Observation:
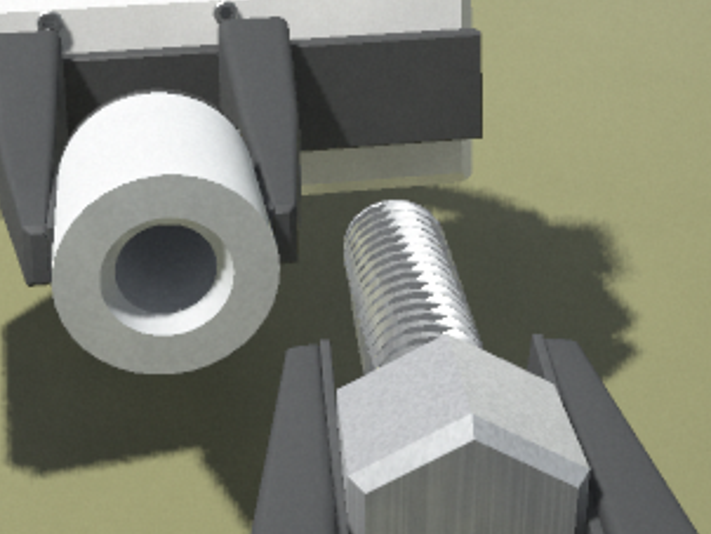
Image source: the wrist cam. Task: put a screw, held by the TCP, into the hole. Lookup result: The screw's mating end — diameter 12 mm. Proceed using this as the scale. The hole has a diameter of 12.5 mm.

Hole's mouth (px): (167, 277)
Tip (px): (393, 243)
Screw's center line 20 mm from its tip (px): (418, 342)
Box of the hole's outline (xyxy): [115, 231, 218, 322]
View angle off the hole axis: 31°
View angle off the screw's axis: 30°
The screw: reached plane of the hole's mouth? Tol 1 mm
No
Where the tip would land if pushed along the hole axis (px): (379, 214)
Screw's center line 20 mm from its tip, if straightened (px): (442, 343)
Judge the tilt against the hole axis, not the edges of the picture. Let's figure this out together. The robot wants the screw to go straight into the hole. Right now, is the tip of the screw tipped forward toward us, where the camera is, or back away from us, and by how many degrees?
Back away from us, 2 degrees.
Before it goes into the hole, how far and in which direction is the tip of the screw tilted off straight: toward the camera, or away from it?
2° away from the camera
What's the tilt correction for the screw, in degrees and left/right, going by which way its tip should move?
7° left
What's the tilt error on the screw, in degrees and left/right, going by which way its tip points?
7° right
